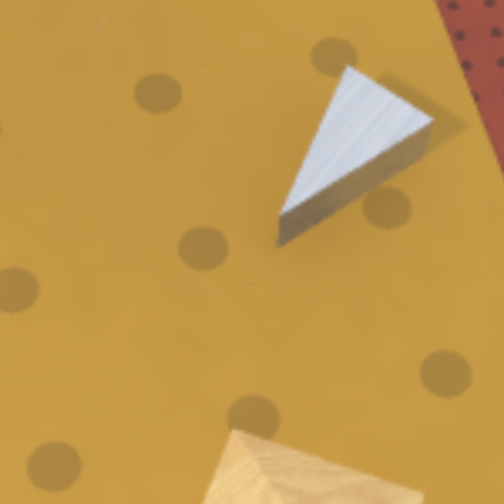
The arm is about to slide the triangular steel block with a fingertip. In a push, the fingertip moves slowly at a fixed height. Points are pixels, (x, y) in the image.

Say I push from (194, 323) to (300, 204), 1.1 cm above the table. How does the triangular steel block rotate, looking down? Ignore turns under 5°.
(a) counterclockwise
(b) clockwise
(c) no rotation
c
